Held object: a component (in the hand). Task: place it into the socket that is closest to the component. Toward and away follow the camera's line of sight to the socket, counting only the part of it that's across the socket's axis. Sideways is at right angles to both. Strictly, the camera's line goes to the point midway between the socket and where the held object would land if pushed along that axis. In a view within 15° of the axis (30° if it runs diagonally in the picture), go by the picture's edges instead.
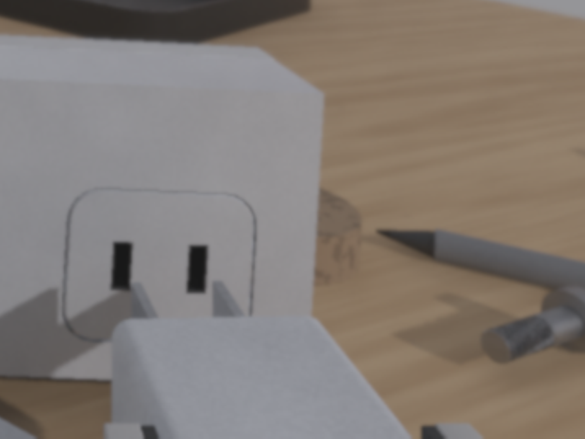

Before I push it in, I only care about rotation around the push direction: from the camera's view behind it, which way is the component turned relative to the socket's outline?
Counterclockwise

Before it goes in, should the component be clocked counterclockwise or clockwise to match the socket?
clockwise

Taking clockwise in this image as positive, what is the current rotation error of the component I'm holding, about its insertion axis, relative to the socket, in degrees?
-3.2°
